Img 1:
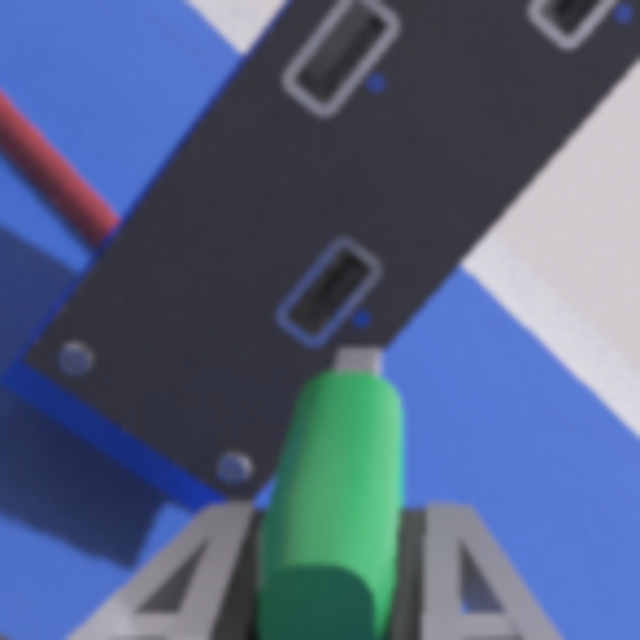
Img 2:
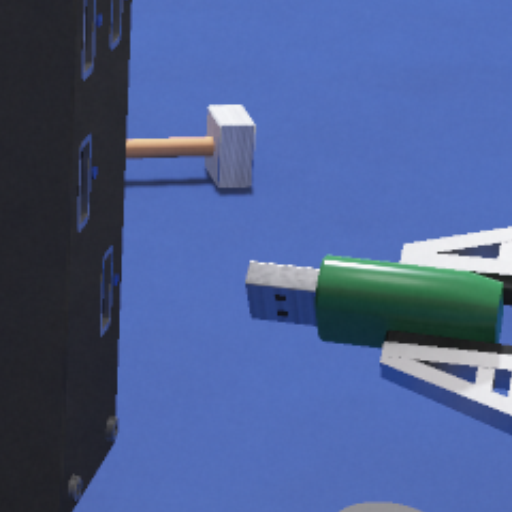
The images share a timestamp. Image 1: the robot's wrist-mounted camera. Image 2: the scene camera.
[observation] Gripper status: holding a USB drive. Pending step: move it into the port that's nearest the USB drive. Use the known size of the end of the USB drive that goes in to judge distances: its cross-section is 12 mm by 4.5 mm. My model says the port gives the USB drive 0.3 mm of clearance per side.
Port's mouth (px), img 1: (328, 293)
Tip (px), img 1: (360, 399)
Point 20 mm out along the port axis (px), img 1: (310, 354)
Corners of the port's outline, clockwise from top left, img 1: (343, 244), (374, 268), (314, 339), (283, 316)
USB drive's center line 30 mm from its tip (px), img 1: (334, 560)
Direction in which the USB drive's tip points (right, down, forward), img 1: [-0.02, -0.34, 0.94]
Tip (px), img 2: (250, 289)
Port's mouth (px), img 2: (106, 290)
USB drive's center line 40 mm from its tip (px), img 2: (493, 318)
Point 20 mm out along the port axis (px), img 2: (224, 304)
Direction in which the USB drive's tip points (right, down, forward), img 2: [-0.95, -0.14, 0.29]
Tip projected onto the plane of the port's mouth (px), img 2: (116, 274)
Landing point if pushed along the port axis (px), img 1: (372, 322)

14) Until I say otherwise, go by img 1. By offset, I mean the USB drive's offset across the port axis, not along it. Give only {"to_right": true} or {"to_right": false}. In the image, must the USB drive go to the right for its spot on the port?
{"to_right": false}

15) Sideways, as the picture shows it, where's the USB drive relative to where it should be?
Too far right

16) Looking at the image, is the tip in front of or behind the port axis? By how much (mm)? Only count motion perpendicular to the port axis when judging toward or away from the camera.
Behind, 2.6 mm

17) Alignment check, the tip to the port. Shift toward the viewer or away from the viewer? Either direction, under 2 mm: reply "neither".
Toward

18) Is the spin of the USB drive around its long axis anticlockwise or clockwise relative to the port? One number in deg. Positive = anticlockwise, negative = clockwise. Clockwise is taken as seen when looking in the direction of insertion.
39

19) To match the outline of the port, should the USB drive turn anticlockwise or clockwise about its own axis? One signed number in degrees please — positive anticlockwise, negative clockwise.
-39
